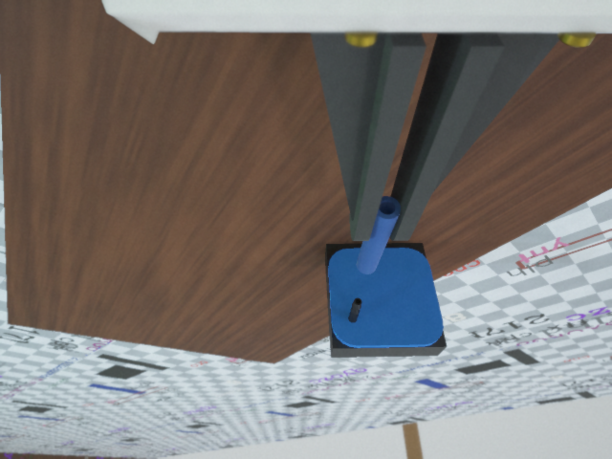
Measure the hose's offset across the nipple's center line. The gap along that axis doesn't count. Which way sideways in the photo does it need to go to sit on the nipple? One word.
right
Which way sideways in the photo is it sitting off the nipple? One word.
left
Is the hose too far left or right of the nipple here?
left
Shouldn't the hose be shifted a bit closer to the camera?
Yes
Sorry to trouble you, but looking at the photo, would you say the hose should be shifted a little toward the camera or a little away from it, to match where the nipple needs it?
toward
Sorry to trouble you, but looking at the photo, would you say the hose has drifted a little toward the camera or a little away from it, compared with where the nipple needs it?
away
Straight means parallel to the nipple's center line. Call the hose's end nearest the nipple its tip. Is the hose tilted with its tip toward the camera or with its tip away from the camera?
It's tilted 6.9° with its tip away from the camera.
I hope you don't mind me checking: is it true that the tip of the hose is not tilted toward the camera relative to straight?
Yes
